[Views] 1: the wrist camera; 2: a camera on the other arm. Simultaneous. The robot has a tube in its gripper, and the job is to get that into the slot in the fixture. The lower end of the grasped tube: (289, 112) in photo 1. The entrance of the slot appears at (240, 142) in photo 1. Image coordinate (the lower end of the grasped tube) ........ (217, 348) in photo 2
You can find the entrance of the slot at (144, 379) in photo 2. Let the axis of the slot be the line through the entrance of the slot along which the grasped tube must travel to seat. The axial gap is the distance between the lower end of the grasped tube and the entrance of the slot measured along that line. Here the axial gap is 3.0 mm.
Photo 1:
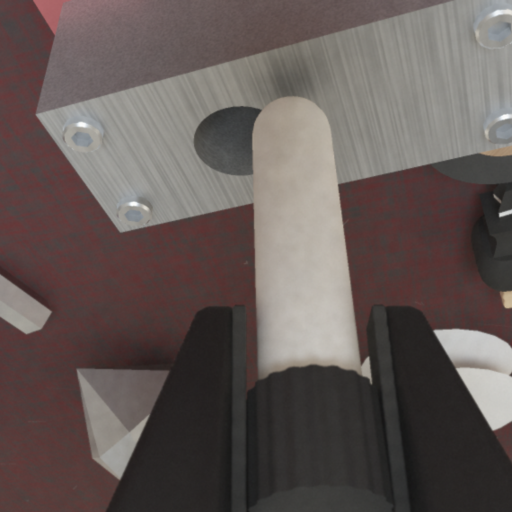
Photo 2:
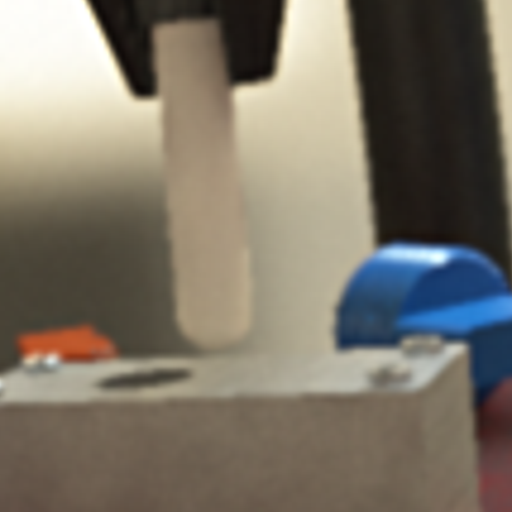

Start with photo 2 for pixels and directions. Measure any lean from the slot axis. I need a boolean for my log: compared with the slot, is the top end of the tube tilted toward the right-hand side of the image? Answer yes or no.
yes
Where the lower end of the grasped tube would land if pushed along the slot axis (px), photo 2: (219, 368)
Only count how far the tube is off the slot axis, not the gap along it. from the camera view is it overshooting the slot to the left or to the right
to the right
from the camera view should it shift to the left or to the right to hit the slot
to the left
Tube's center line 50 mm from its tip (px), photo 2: (190, 20)
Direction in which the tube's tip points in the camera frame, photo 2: [0.09, 0.99, 0.06]
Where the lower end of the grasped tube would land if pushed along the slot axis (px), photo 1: (288, 98)
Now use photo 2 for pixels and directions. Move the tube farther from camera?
No
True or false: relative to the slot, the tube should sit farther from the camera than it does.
False
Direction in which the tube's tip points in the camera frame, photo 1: [-0.01, -0.76, 0.65]
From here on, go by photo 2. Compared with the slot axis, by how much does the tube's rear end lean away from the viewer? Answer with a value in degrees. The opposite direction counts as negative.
+2
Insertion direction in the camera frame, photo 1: [0.00, -0.79, 0.61]
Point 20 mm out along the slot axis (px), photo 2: (128, 248)
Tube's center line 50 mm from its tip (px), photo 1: (311, 405)
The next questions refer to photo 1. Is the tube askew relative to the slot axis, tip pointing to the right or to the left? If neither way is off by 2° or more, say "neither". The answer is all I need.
neither
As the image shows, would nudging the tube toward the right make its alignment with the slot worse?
Yes
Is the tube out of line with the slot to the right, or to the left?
right
